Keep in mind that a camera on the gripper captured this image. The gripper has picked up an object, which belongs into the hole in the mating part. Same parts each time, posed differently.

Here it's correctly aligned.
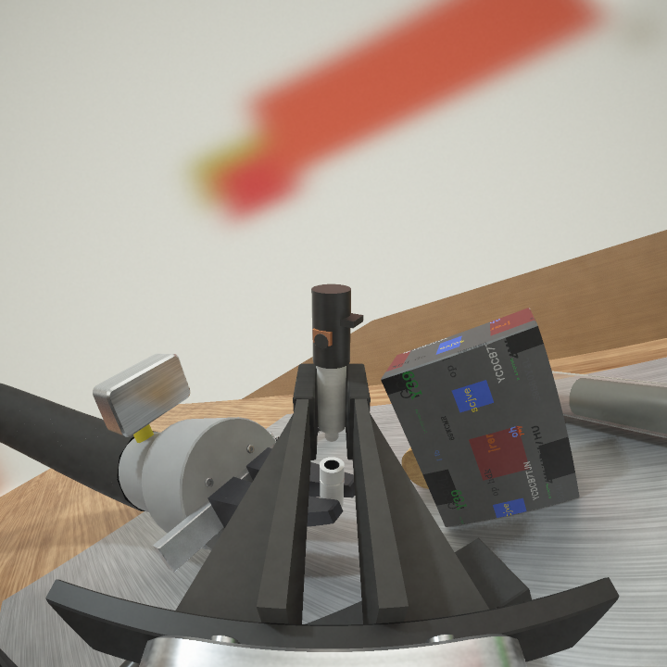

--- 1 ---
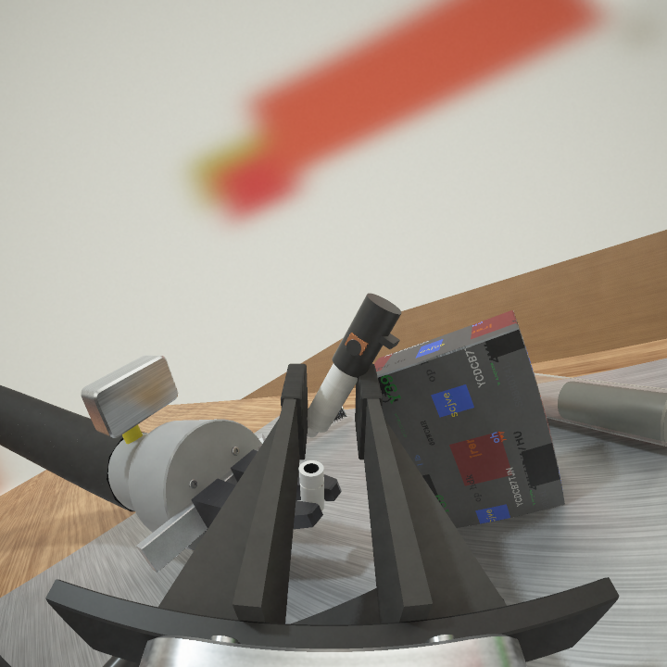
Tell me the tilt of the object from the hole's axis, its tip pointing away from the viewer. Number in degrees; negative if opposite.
+5.2
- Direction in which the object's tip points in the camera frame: [-0.44, 0.82, 0.36]
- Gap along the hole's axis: 16.2 mm

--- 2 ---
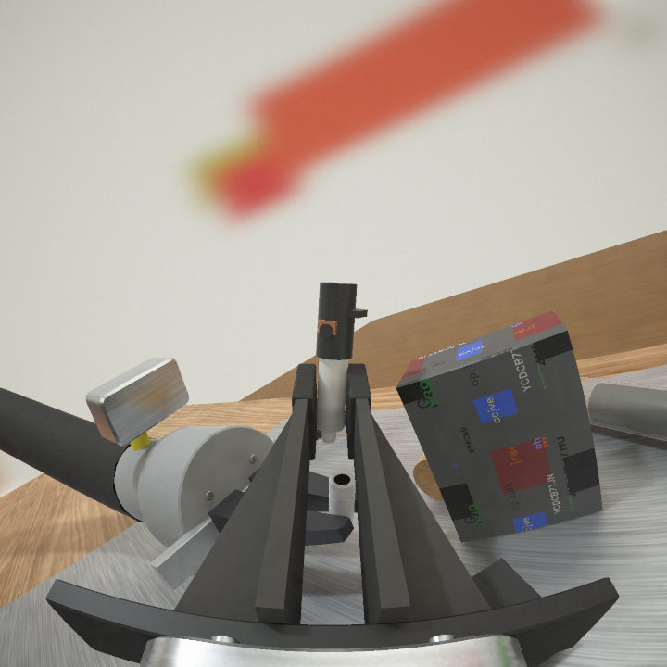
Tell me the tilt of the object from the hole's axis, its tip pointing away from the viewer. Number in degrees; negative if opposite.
-11.3
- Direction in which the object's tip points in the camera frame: [-0.06, 0.98, 0.16]
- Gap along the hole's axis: 12.1 mm

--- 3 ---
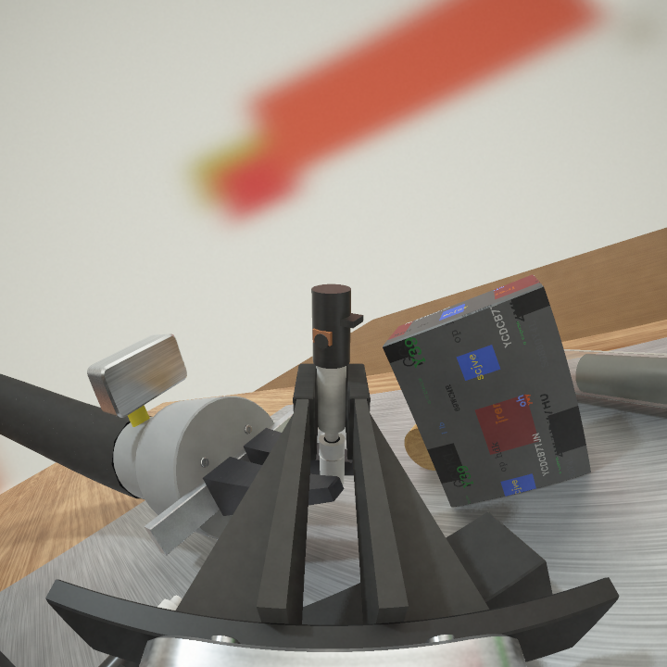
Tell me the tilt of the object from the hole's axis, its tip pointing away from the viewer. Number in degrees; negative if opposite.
0.0
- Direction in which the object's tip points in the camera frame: [0.00, 0.94, 0.35]
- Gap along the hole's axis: 0.2 mm

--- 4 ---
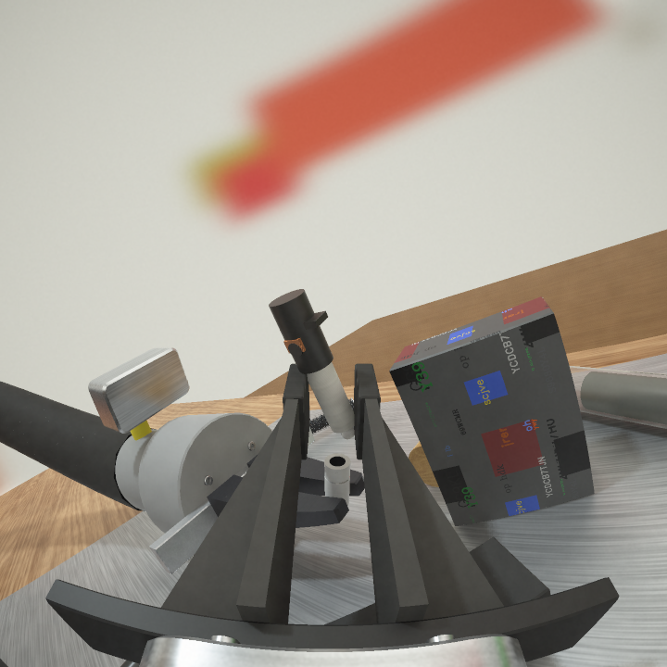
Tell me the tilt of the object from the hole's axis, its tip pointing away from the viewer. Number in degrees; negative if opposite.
+1.3
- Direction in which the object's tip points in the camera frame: [0.37, 0.87, 0.34]
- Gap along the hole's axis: 8.8 mm
